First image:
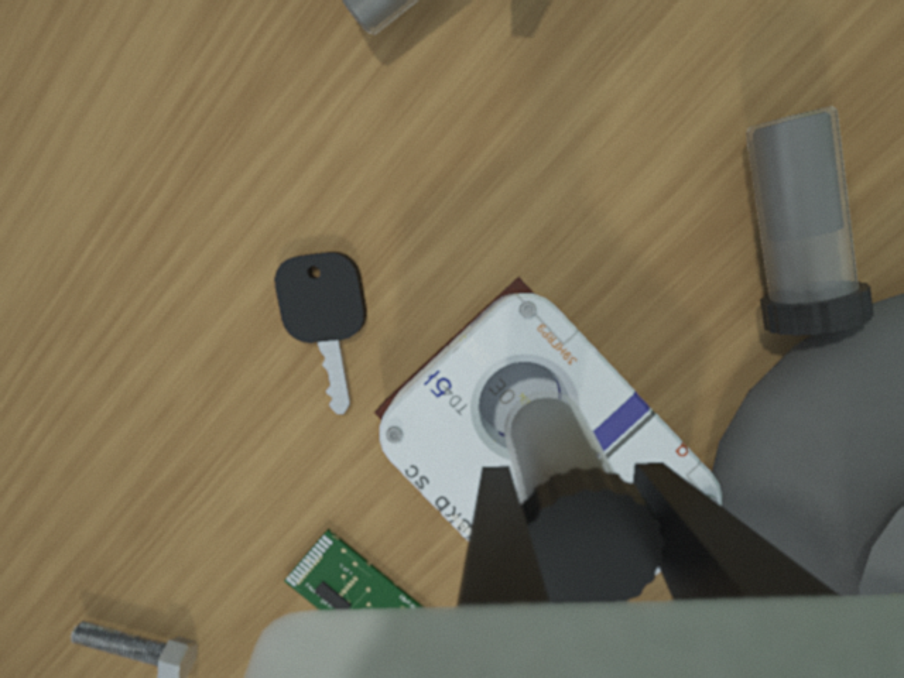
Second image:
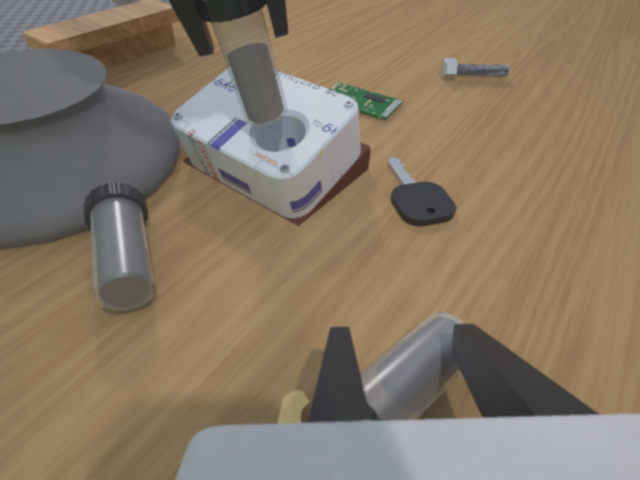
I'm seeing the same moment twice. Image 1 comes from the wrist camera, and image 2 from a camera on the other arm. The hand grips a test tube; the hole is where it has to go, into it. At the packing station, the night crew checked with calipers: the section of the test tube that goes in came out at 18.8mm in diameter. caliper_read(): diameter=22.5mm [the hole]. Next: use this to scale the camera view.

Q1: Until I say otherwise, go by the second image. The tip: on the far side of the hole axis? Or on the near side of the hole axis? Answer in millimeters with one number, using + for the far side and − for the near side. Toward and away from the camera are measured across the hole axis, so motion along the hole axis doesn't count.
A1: 3.4
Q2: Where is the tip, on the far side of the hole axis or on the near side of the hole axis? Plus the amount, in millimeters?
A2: far side, 3.4 mm
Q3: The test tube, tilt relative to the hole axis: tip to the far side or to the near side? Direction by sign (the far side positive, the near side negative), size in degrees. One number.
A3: -13
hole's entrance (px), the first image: (524, 408)
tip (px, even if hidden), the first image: (543, 426)
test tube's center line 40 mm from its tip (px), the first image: (580, 522)
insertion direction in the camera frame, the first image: [0.01, -0.07, 1.00]
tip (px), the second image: (266, 116)
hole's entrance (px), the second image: (279, 129)
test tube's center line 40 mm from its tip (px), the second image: (236, 15)
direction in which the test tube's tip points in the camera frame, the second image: [0.19, 0.71, 0.67]
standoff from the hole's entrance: 5.8 mm
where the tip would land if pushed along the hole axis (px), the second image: (269, 126)
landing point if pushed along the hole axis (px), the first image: (540, 421)
